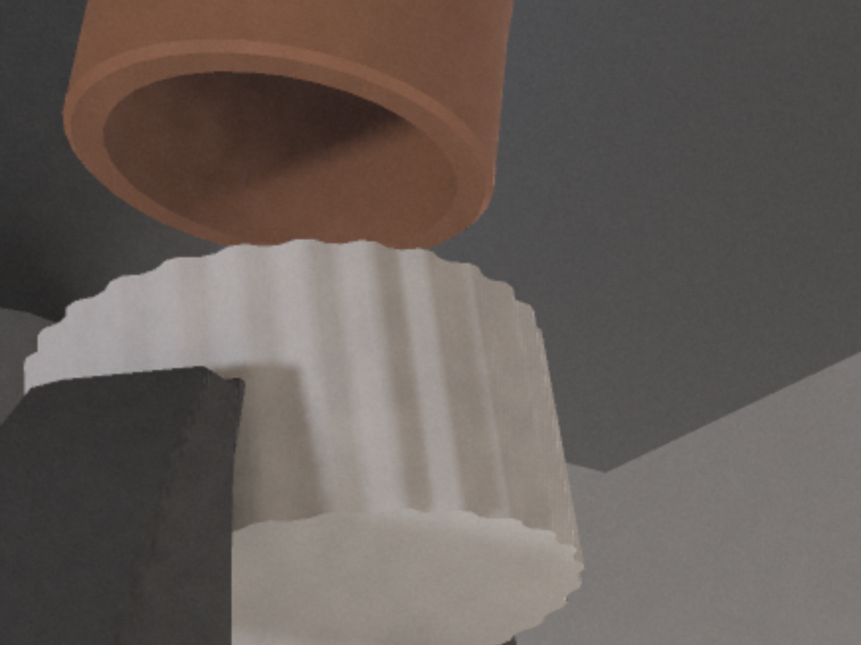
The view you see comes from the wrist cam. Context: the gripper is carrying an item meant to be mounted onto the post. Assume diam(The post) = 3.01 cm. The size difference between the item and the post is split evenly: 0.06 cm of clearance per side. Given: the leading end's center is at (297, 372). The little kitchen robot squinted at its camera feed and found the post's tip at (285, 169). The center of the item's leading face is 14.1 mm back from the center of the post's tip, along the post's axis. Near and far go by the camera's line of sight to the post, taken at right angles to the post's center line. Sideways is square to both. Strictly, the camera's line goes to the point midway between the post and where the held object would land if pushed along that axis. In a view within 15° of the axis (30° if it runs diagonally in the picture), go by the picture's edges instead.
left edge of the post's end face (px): (71, 132)
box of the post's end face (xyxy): [70, 53, 485, 261]
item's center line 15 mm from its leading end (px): (317, 565)
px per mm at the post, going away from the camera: 6.8
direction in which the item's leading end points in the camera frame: [-0.23, -0.88, 0.42]
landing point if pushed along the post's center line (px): (321, 202)
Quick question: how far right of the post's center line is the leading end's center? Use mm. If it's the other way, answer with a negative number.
2.9
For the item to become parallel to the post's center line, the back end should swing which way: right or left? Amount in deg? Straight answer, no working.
left, 12 deg
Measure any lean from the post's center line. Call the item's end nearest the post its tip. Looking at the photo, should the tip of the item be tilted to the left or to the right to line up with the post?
To the right.
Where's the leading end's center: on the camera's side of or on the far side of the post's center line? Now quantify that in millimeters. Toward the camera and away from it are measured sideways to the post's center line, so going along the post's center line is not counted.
far side, 4.1 mm
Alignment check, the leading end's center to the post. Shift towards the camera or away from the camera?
towards
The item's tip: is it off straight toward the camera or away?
Away, by 6°.
